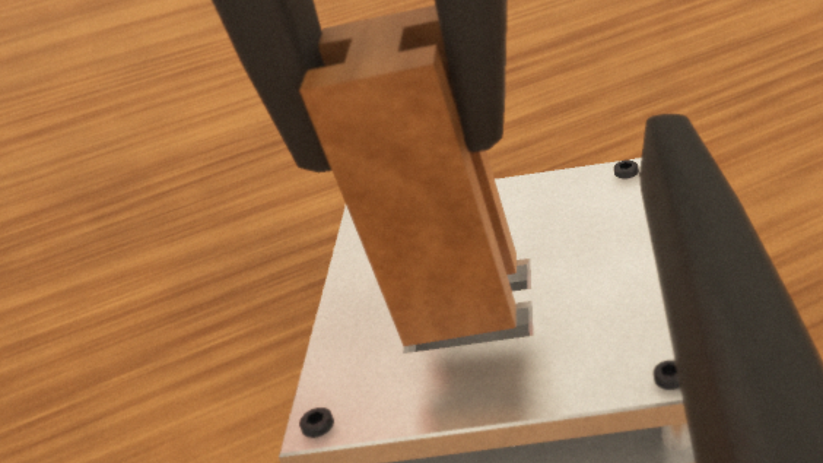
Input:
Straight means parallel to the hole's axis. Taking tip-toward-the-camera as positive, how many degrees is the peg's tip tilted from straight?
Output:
-4 degrees
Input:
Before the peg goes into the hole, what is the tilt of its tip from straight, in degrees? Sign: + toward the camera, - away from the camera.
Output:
-4°
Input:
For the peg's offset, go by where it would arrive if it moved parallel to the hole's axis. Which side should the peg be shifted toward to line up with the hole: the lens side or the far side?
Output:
the far side
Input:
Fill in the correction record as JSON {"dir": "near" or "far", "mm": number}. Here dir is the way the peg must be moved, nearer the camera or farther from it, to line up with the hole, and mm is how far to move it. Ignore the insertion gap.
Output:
{"dir": "far", "mm": 10.2}
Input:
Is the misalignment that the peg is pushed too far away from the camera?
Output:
No
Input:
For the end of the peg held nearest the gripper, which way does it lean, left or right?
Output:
left
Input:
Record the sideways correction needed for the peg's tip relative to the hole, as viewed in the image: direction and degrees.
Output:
Left, 4°
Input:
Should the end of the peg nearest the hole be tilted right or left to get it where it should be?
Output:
left
